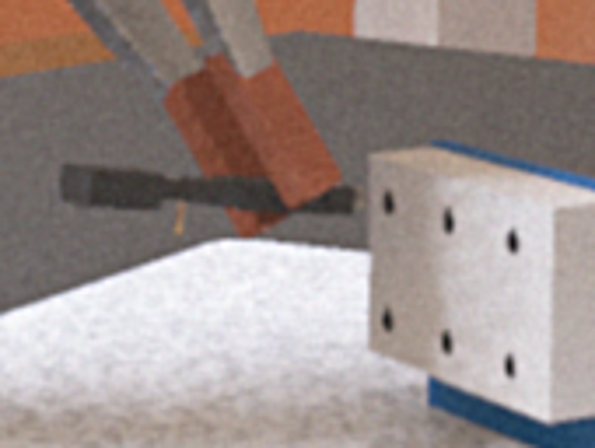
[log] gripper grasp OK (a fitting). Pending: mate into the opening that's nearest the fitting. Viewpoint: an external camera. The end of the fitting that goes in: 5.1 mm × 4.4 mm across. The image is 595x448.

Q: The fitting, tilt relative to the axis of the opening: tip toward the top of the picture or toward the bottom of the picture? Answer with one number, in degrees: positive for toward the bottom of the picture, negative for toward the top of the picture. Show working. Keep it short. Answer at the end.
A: Tip at (366, 199)
50 mm back along its center line: (177, 190)
If it were straight, that would be at (168, 221)
The difference has a component of 29.9 px toward the top of the picture
At about 4.68 px/mm, that's 29.9 / 4.68 = 6.4 mm
Its rear end leans asin(6.4 / 50) = 7° that way, so its tip points toward the bottom of the picture
=> +7

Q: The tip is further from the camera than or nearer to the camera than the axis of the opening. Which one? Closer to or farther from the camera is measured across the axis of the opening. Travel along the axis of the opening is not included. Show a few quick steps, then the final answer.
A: Tip at (366, 199), opening at (388, 203)
Gap along the axis ≈ 1.3 mm
Pushed straight in, it lands at (371, 198)
Its miss has a component of 16.7 px further from the camera
Scale that way ≈ 2.29 px/mm
Offset = 16.7 / 2.29 = 7.3 mm
=> Further

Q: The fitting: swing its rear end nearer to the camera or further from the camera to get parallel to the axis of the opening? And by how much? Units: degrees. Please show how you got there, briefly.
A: If it were straight, the fitting would be seen about 60° from end-on
It's seen about 54° from end-on
Its rear end leans 60 - 54 = 6° nearer to the camera, so its tip points further from the camera
=> 6° further
